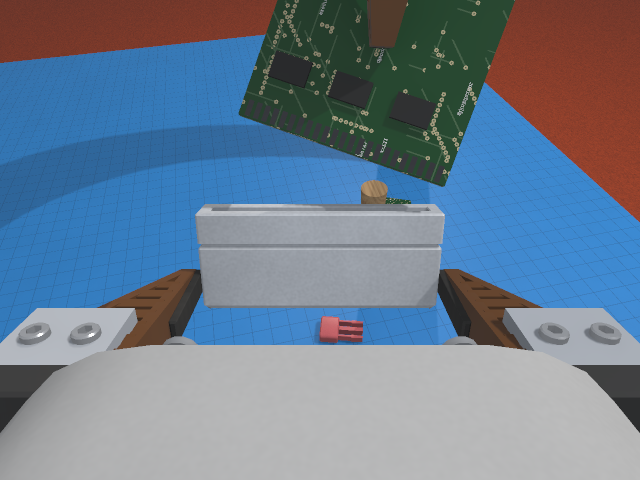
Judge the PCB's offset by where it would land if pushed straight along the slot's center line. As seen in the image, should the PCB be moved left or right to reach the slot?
Left
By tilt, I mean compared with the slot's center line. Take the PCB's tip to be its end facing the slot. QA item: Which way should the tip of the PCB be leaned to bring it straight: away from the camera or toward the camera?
The tip should be leaned 17° away from the camera.
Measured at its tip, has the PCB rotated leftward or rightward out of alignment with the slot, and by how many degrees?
Leftward, 20°
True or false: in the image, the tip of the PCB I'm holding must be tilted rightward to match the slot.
True
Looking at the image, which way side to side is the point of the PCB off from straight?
Left
